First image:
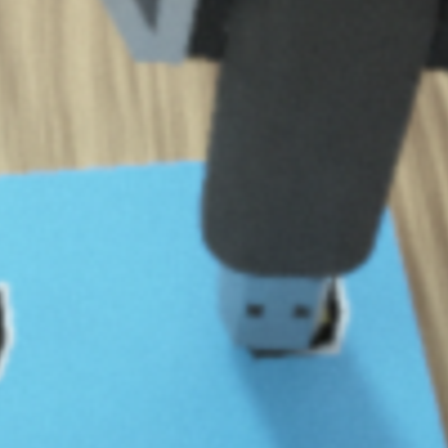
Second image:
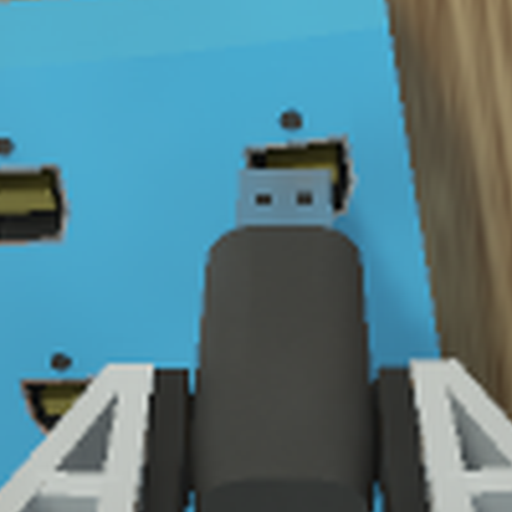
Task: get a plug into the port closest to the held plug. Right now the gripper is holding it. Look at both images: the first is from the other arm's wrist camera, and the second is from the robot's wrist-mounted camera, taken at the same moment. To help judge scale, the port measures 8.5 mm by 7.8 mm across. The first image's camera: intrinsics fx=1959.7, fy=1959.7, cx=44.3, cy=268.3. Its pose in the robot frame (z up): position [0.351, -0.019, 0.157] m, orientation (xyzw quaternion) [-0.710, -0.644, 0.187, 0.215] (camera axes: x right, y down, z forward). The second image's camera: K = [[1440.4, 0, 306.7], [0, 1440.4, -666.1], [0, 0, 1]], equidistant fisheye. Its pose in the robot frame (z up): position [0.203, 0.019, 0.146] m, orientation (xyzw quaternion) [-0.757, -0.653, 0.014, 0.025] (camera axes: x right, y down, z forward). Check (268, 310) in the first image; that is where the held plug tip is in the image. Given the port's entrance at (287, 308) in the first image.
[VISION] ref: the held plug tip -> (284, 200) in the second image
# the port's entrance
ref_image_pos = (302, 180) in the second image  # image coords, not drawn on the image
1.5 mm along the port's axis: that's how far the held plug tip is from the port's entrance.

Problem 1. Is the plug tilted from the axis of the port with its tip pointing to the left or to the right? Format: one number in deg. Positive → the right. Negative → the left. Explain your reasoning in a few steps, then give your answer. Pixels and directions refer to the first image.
Tip at (268, 310)
30 mm back along its center line: (318, 64)
If it were straight, that would be at (318, 64)
The difference has a component of 0.0 px to the right
At about 15.6 px/mm, that's 0.0 / 15.6 = 0.0 mm
Its tail end leans asin(0.0 / 30) = 0° that way
Answer: 0
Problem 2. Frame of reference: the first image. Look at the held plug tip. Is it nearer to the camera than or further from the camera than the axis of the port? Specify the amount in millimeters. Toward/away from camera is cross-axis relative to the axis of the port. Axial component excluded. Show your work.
The first image: tip at (268, 310), port at (287, 308)
The second image: tip at (284, 200), port at (302, 180)
Let g be the gap along the axis, d the offset away from the first image's camera, and s the offset to the right in the first image
s ≈ -1.3 mm
In the first image it looks -0.4 mm out along the axis: 0.54 g + 0.84 d + 0.01 s = -0.4
In the second image it looks 1.8 mm out along the axis: 0.51 g - 0.84 d + 0.18 s = 1.8
Solving: g = 1.6 mm, d = -1.5 mm
Answer: Nearer, 1.5 mm
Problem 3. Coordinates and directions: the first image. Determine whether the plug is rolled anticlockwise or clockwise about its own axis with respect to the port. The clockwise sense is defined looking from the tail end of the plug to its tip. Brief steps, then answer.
Across its tip, its midline runs from (217, 308) to (320, 312)
Matched to the port, that would run from (217, 314) to (319, 306)
So it's rolled about 8° clockwise
Answer: Clockwise
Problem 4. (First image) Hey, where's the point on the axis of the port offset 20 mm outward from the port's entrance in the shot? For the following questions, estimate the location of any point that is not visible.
(320, 156)
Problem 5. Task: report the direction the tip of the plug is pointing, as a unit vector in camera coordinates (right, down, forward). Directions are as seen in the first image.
[-0.01, 0.55, 0.84]
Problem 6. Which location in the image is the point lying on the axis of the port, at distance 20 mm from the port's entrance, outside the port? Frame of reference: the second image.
(304, 302)
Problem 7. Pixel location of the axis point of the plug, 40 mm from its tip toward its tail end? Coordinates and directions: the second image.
(283, 488)
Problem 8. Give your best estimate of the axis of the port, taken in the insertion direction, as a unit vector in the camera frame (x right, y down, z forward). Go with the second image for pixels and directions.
[-0.01, 0.06, 1.00]
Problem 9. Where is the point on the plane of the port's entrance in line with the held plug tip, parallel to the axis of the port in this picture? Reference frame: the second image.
(284, 192)
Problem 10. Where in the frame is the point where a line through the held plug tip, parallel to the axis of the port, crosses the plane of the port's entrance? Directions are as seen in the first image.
(266, 320)
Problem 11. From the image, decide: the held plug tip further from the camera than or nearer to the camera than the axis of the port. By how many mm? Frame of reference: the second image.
Further, 1.2 mm
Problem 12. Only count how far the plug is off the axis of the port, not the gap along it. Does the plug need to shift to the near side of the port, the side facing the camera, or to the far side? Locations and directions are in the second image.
near
